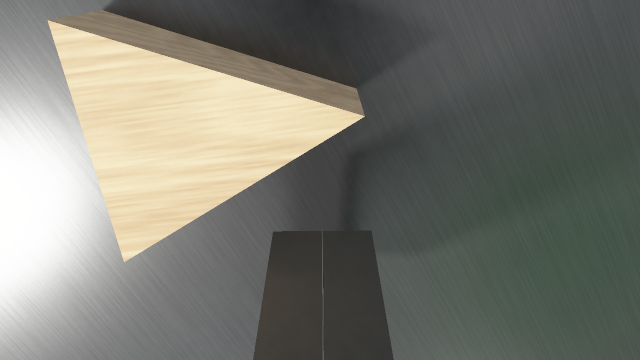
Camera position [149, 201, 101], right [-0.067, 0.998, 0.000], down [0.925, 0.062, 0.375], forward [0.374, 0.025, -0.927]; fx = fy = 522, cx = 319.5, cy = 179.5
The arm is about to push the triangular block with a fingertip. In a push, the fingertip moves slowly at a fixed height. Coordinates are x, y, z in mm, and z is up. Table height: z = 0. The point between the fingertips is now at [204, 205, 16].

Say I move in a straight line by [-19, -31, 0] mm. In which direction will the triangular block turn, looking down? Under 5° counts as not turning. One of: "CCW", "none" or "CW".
CW

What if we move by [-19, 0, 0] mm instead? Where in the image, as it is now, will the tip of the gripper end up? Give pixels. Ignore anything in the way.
[330, 187]

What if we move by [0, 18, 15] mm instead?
[429, 338]

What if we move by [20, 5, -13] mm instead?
[338, 327]
